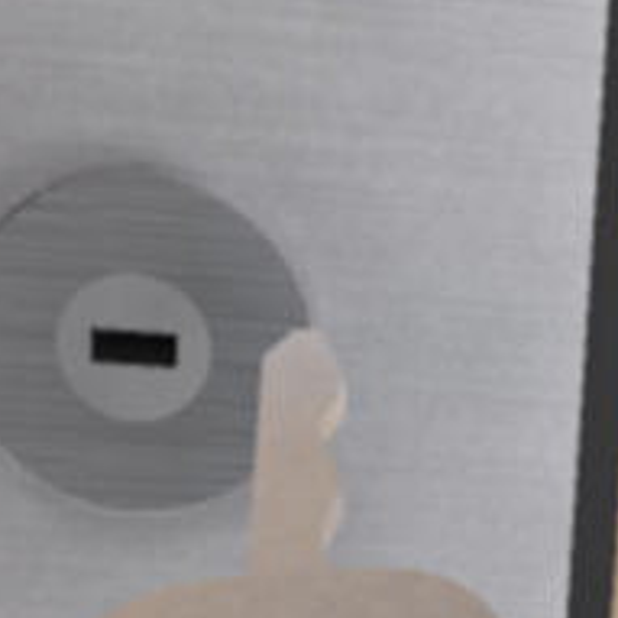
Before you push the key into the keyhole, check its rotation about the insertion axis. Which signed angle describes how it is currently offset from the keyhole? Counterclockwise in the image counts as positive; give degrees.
+7°

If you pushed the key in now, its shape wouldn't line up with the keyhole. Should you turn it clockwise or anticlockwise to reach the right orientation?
Turn it clockwise.

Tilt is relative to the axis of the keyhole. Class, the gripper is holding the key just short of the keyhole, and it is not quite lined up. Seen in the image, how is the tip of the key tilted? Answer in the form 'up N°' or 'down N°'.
up 25°

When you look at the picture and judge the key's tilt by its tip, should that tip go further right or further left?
The tip should go further right.

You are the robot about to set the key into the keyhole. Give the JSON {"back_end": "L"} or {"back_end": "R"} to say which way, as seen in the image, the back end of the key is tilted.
{"back_end": "R"}

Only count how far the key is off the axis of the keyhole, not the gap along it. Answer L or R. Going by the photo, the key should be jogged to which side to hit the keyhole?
L

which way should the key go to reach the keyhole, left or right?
left

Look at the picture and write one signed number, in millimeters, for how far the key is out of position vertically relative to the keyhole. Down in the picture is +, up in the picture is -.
-3.0 mm

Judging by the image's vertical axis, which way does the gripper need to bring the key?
Down

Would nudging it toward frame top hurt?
Yes
